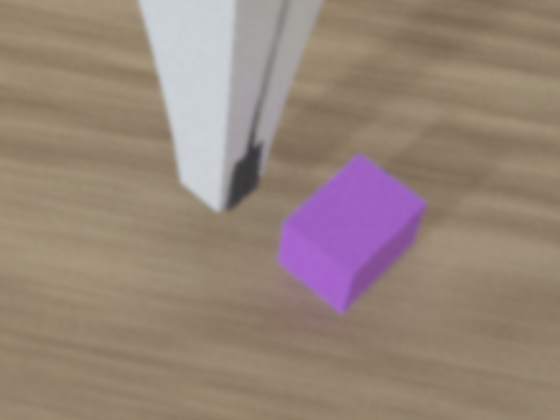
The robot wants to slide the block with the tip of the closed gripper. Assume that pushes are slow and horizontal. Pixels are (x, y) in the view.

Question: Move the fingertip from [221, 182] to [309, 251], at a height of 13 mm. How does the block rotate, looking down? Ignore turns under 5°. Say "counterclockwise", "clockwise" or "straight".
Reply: counterclockwise
